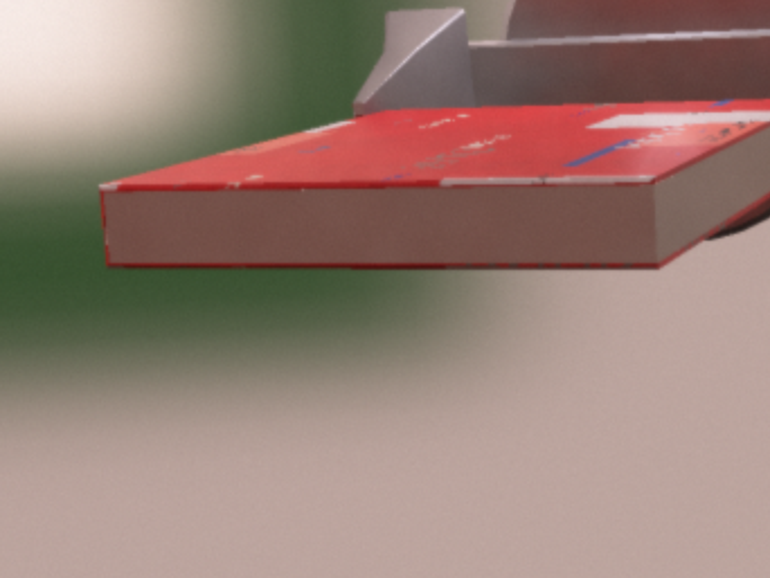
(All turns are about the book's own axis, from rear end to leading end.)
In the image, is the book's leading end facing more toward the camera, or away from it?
Toward
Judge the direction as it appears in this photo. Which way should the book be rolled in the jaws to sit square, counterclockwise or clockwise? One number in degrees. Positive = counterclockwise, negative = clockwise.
0
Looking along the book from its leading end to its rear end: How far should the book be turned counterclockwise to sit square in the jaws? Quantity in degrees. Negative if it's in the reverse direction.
0
